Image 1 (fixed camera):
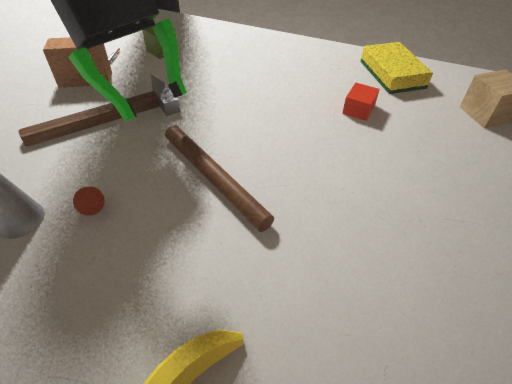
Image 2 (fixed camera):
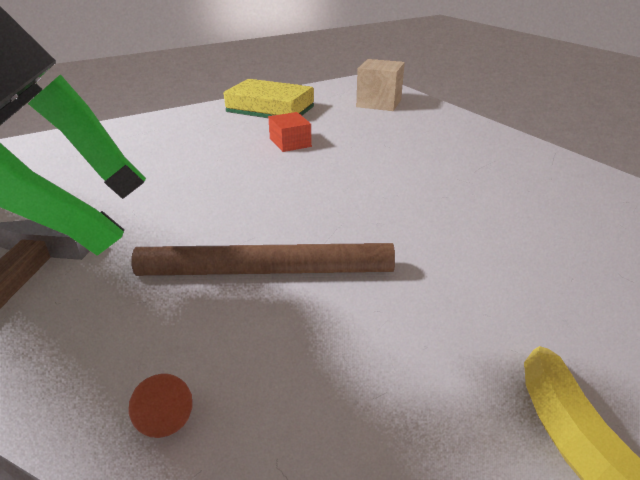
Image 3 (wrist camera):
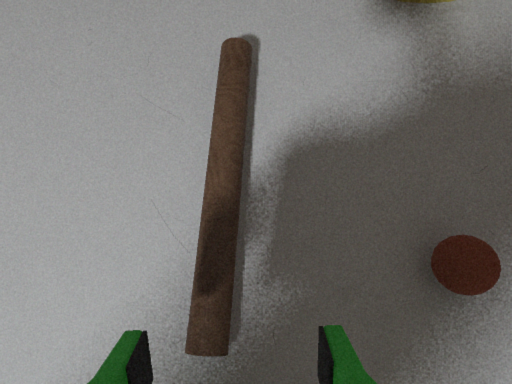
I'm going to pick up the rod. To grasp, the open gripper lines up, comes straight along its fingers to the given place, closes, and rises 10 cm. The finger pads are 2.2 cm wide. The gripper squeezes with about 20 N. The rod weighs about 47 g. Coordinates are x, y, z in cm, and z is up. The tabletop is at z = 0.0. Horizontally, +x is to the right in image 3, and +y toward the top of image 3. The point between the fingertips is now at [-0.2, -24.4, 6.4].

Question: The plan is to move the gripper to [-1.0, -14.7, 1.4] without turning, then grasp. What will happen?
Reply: It's held firmly, and lifts cleanly.

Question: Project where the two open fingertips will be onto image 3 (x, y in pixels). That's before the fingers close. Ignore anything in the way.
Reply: [179, 170] and [281, 167]

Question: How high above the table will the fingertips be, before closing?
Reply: 1.4 cm
